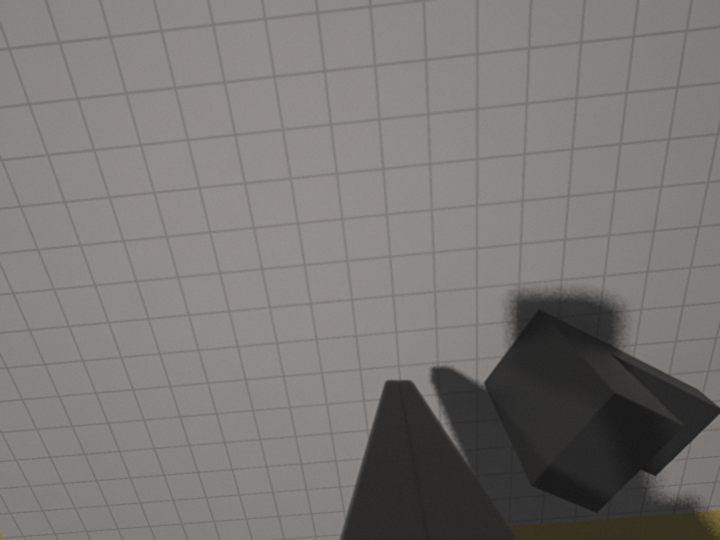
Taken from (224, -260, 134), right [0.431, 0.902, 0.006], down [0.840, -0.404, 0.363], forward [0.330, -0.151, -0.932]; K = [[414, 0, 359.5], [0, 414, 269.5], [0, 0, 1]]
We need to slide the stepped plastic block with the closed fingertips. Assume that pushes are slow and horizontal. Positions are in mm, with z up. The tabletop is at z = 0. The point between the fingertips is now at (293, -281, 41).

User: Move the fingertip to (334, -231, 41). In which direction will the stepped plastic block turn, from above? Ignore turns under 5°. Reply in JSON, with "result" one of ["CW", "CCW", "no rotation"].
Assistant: {"result": "CW"}
